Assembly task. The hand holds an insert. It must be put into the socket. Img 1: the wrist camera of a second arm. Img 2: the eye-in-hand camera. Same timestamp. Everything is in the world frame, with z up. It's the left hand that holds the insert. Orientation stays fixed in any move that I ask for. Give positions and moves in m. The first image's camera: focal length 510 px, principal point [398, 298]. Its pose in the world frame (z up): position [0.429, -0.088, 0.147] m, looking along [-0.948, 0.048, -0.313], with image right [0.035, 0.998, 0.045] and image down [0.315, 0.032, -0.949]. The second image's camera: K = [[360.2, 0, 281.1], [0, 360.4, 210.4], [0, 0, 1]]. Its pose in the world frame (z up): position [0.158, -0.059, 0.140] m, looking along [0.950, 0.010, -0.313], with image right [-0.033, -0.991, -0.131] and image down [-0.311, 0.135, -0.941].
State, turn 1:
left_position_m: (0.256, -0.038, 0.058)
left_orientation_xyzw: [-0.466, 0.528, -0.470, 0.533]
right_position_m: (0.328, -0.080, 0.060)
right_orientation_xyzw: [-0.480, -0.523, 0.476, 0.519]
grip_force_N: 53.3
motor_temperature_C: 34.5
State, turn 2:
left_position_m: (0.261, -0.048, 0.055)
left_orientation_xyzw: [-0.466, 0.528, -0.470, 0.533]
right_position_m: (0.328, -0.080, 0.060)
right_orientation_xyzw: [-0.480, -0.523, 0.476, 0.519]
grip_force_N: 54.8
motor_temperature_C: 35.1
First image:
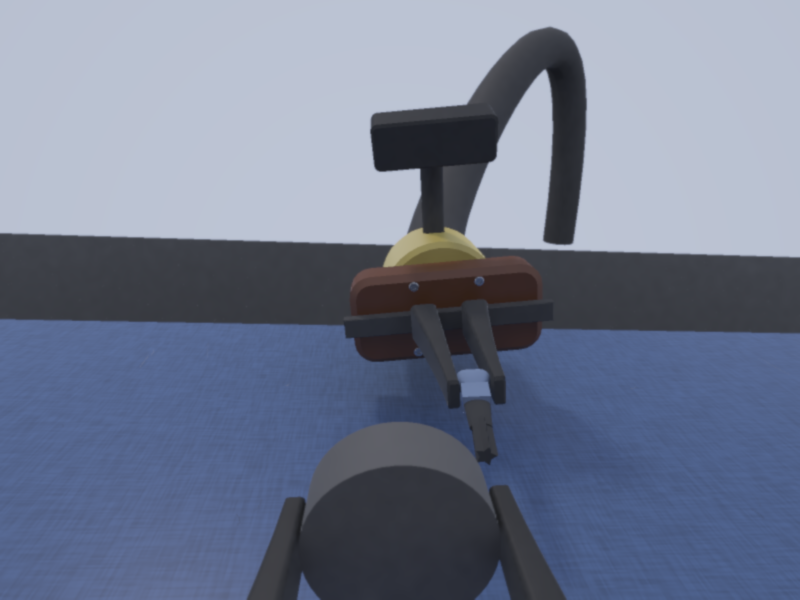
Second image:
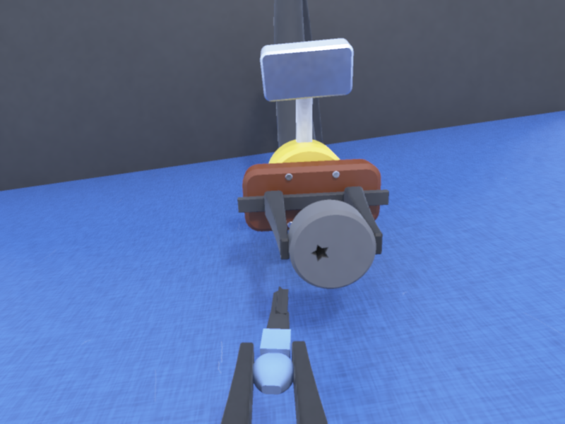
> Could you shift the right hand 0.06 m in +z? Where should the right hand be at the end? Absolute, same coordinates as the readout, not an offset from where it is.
(0.328, -0.080, 0.120)
